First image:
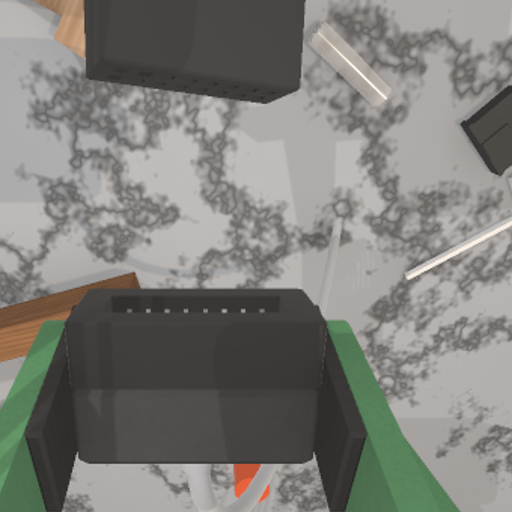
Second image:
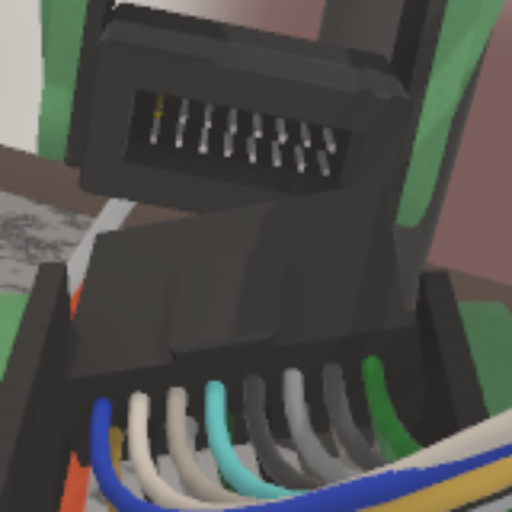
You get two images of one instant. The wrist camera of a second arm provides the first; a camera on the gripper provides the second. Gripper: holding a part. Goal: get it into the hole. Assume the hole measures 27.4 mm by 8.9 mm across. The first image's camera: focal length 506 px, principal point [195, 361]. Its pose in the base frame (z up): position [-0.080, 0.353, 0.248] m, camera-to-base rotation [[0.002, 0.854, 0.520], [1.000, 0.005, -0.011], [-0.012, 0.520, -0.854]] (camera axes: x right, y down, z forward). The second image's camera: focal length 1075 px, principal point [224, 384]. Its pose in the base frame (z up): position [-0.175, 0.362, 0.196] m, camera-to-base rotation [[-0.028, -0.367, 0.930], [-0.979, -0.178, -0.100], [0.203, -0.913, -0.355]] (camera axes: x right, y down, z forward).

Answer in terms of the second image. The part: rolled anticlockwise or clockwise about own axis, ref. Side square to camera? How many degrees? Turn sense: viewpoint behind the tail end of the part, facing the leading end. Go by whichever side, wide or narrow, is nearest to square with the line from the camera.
15° anticlockwise
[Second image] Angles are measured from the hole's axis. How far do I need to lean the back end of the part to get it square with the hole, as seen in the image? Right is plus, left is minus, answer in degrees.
3°
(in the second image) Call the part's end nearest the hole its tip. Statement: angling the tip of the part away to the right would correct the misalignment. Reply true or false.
false
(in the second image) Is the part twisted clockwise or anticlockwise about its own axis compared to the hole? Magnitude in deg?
24° anticlockwise
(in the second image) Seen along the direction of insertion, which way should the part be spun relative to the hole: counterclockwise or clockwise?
It should be spun clockwise.
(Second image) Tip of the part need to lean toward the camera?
No
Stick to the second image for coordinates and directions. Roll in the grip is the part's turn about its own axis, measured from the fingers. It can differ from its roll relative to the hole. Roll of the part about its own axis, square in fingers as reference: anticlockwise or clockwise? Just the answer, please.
anticlockwise
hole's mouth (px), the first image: [195, 303]
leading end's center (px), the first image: [195, 85]
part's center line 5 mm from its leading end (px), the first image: [196, 42]
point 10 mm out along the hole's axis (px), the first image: [195, 237]
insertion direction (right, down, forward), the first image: [0.00, 0.92, 0.39]
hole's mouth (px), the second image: [243, 147]
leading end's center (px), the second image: [247, 245]
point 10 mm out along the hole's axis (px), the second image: [244, 175]
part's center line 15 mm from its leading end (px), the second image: [241, 340]
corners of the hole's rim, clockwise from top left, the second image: [133, 87], [365, 133], [346, 204], [122, 162]
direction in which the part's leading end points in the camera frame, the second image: [0.05, -0.62, 0.78]
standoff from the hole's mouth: 30 mm
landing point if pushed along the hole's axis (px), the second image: [242, 149]
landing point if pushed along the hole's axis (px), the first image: [195, 303]
